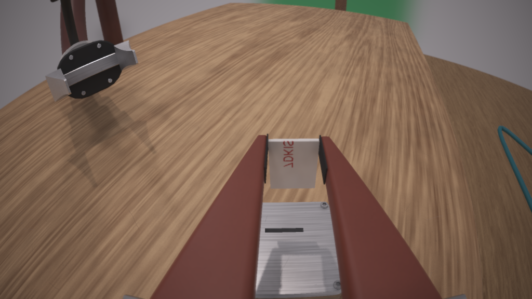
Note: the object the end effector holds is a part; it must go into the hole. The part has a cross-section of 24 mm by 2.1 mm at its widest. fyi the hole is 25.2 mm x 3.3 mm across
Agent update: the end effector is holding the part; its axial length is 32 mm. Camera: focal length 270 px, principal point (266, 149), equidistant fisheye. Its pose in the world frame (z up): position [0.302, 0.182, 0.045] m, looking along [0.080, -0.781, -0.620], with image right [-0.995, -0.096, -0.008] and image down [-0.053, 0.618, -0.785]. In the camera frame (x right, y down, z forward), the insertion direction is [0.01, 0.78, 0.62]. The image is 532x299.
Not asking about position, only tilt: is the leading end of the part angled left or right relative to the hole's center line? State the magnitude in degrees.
Right, 2 deg

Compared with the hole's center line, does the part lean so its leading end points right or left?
Right

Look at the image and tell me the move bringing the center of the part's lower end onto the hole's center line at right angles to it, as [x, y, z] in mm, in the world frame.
[2.9, 0.1, 0.0]

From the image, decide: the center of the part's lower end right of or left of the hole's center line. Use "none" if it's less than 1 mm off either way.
Right

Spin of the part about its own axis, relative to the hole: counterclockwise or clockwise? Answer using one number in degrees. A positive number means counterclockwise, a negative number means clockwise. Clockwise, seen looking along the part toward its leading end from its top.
-3

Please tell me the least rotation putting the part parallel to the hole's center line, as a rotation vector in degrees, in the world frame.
[0, -2, 0]

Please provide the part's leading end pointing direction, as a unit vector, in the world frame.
[-0.04, -0.01, -1.00]

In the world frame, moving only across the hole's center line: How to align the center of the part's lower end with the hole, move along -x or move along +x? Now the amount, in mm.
+x, 2.9 mm

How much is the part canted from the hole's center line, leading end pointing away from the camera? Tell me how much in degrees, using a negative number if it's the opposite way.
0
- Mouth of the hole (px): (284, 230)
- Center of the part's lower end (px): (292, 187)
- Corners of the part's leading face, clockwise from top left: (270, 186), (314, 185), (314, 188), (270, 188)
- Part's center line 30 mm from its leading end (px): (293, 143)
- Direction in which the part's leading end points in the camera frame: [0.05, 0.78, 0.62]
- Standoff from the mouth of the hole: 41.1 mm
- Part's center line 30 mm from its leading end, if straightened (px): (296, 143)
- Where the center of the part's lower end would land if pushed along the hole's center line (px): (288, 230)
